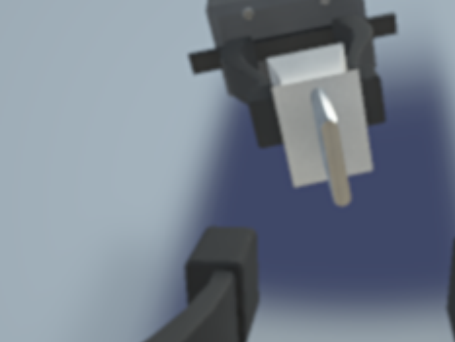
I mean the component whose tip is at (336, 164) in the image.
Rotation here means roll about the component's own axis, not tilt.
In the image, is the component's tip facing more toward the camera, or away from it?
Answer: Toward
